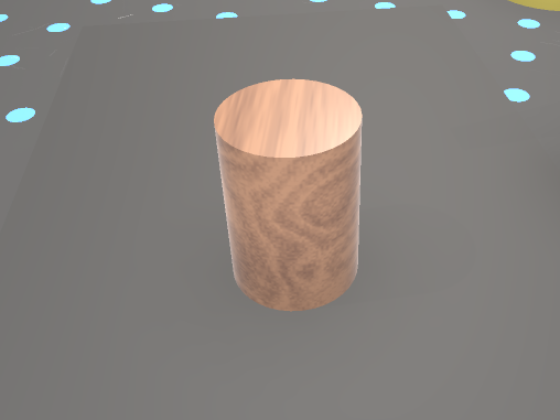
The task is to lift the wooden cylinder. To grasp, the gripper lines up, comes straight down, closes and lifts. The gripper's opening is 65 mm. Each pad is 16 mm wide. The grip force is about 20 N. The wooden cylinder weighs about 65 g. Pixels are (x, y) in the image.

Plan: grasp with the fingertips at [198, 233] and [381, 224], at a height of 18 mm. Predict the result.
It's held firmly, and lifts cleanly.
